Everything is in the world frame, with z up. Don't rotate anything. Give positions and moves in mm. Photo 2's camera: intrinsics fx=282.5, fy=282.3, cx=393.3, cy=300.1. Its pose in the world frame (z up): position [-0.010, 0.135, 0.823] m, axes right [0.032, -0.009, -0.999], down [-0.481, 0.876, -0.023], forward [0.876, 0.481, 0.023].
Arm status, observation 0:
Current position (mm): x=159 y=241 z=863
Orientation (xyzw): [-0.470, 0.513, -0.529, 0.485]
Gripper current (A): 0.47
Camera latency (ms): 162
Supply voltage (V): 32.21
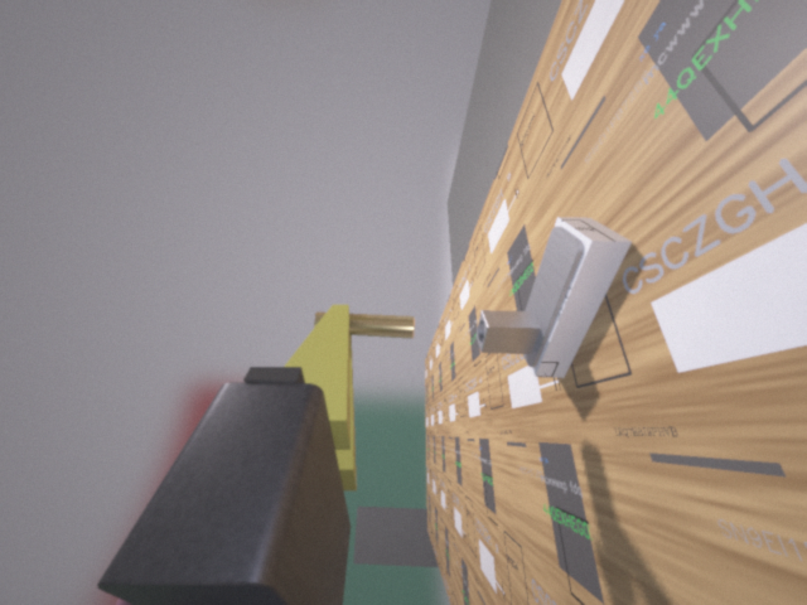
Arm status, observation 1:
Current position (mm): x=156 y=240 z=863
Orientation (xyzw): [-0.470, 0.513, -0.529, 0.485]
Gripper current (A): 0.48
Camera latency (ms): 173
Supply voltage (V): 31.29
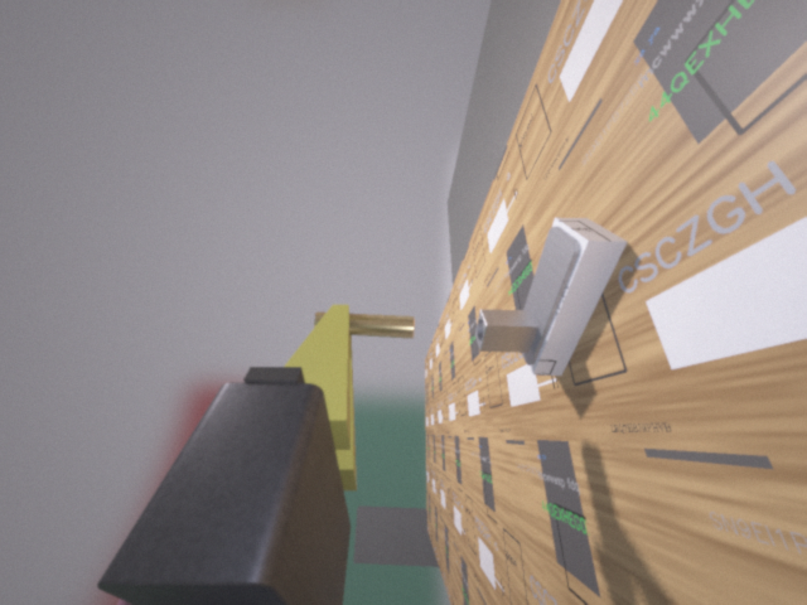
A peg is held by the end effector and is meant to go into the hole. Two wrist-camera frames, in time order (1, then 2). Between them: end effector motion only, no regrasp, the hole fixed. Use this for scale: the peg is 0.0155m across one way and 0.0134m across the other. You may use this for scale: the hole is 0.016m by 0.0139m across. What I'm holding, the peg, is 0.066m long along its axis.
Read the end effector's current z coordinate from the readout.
863 mm
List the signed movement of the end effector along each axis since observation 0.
x=-3 y=-1 z=0
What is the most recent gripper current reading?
0.48 A
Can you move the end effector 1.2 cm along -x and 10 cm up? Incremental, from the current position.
x=-12 y=0 z=100
